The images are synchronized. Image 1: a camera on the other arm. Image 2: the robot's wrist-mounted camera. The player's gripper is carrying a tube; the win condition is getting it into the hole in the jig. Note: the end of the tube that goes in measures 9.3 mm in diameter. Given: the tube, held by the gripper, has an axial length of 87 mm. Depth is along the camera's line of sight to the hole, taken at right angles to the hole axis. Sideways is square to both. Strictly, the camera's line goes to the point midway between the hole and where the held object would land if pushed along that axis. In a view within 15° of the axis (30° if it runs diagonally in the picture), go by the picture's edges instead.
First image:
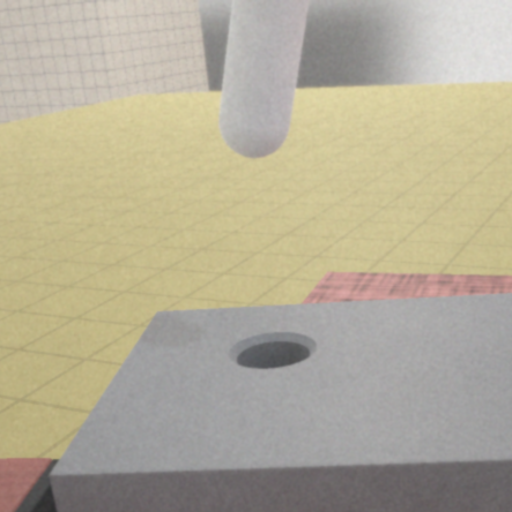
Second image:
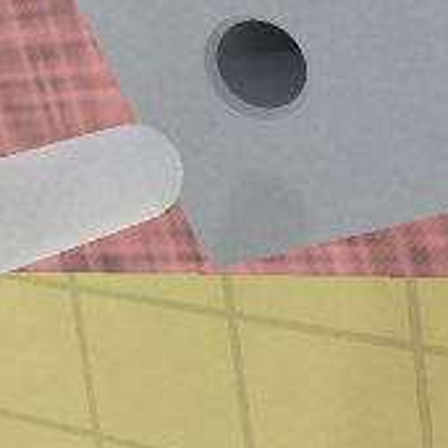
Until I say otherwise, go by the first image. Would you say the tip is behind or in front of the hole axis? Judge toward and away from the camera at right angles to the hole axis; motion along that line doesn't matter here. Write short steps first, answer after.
The first image: tip at [249, 156], hole at [272, 349]
The second image: tip at [158, 164], hole at [257, 67]
Let g be the gap along the axis, d the offset away from the first image's camera, and s the offset to the right in the first image
s ≈ -0.4 mm
In the first image it looks 25.7 mm out along the axis: 0.92 g + 0.4 d = 25.7
In the second image it looks 13.6 mm out along the axis: 0.51 g + 0.84 d - 0.16 s = 13.6
Solving: g = 28.4 mm, d = -1.1 mm
Final answer: in front

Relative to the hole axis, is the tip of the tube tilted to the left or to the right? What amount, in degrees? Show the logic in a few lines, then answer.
Tip at [249, 156]
10 mm back along its center line: [260, 79]
If it were straight, that would be at [241, 78]
The difference has a component of 18.5 px to the right
At about 7.86 px/mm, that's 18.5 / 7.86 = 2.4 mm
Its back end leans asin(2.4 / 10) = 14° that way, so its tip points to the left
Final answer: left, 14 deg

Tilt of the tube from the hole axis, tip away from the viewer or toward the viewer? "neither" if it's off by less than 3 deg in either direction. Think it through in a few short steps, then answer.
If it were straight, the tube would be seen about 80° from end-on
It's seen about 78° from end-on
Its back end leans 80 - 78 = 2° toward the viewer, so its tip points away from the viewer
Final answer: neither
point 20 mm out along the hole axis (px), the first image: [258, 217]
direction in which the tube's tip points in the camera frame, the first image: [-0.16, 0.91, 0.38]
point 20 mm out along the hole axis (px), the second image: [183, 133]
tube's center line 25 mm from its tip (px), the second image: [5, 213]
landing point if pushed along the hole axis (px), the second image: [268, 64]
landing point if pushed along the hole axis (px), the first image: [270, 353]
